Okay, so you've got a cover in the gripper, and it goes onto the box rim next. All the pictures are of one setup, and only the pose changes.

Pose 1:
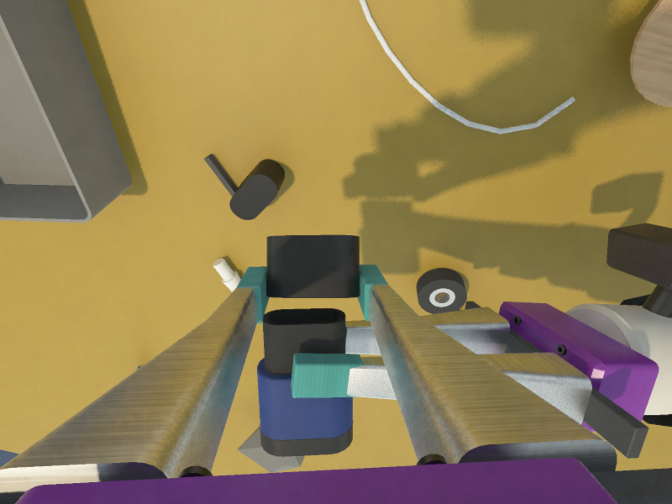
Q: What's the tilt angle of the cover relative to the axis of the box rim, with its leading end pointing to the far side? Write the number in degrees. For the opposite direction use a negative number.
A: -16.6
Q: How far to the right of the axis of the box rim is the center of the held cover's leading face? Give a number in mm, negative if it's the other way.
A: 4.2
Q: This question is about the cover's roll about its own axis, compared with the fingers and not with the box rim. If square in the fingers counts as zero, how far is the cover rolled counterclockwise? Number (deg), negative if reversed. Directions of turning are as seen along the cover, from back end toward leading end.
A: -9.6
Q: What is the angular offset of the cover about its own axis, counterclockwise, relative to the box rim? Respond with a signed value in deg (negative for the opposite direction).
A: -9.7
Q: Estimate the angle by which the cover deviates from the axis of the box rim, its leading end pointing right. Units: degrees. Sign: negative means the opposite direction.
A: -1.2
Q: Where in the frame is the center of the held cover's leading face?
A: (313, 296)
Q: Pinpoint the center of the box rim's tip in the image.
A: (304, 316)

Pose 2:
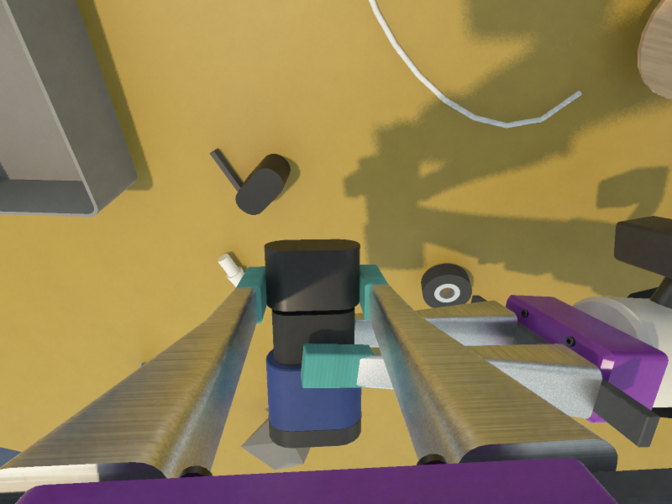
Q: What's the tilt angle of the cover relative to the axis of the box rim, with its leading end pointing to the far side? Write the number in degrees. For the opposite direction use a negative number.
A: 0.0
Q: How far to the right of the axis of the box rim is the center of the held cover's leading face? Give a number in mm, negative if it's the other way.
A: 0.0
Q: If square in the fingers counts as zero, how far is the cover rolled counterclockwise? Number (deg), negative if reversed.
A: 0.0
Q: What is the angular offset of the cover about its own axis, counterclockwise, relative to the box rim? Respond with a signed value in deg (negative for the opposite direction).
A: 0.0
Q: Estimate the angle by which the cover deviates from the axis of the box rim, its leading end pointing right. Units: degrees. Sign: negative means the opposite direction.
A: 0.0
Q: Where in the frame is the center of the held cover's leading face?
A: (313, 301)
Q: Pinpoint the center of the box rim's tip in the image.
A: (313, 307)
